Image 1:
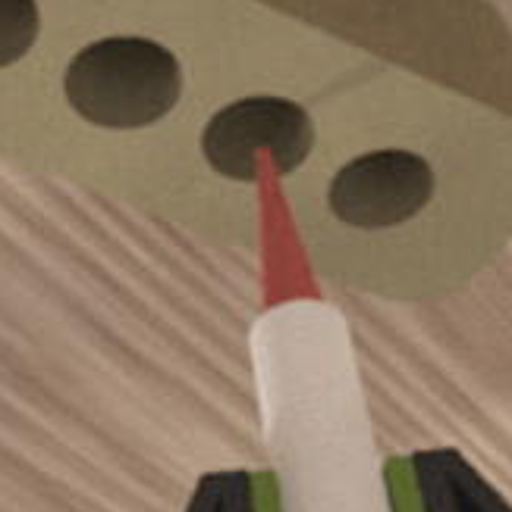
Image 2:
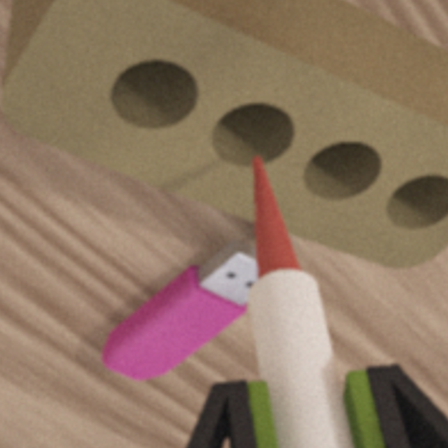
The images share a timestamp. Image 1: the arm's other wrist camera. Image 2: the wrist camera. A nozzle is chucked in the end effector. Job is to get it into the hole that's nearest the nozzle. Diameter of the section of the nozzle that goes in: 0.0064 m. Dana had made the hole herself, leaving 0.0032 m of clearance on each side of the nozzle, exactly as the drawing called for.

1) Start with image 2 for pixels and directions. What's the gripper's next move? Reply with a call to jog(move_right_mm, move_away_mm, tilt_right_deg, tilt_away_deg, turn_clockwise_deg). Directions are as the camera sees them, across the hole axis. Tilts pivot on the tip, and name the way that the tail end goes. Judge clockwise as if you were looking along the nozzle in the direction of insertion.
jog(0.2, -1.6, 0, 0, 0)
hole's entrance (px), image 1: x=258, y=140
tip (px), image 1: x=262, y=150
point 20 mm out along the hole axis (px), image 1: x=283, y=269
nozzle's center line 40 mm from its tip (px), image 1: x=321, y=449
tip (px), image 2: x=256, y=159
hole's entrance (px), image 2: x=253, y=135
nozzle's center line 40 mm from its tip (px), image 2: x=299, y=378
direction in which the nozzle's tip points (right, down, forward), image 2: [-0.10, -0.52, 0.85]
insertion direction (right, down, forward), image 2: [-0.11, -0.53, 0.84]
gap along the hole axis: 0.36 cm
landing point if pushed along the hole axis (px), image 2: x=253, y=143
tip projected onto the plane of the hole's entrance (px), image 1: x=258, y=128
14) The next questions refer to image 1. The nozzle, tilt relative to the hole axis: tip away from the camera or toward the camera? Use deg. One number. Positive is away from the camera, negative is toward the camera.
0
